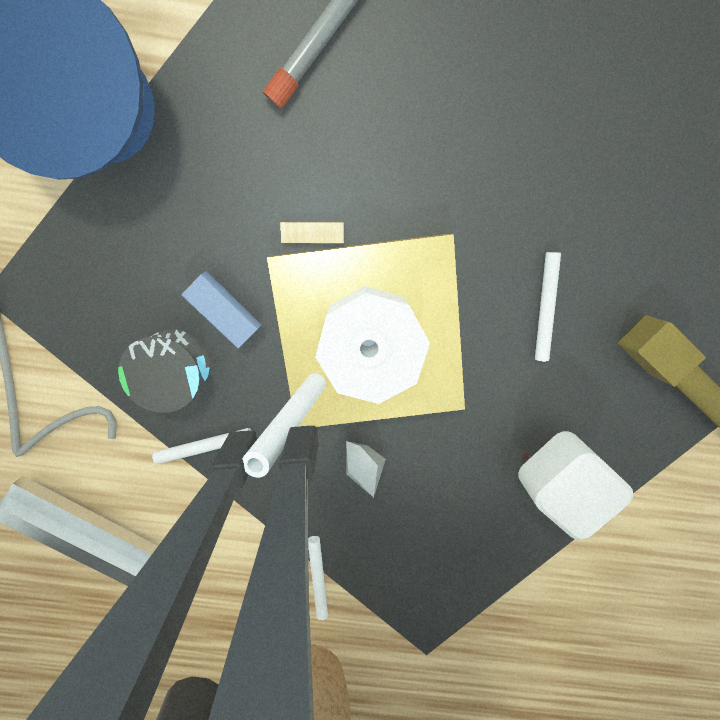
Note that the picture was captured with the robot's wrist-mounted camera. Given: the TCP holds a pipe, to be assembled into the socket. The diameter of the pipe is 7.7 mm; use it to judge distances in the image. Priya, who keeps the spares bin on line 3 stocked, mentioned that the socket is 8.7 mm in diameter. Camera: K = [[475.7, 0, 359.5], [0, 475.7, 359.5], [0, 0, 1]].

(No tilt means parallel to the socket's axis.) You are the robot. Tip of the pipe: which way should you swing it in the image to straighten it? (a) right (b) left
b
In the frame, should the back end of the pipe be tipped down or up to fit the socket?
up
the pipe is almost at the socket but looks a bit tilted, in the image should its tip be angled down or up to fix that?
its tip should be angled down.
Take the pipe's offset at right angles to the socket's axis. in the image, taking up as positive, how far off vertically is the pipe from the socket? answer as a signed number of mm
-2.1 mm
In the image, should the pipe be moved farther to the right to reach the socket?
Yes
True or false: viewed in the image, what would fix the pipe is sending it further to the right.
True
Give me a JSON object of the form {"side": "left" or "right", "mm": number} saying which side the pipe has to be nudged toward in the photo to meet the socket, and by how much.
{"side": "right", "mm": 21.6}
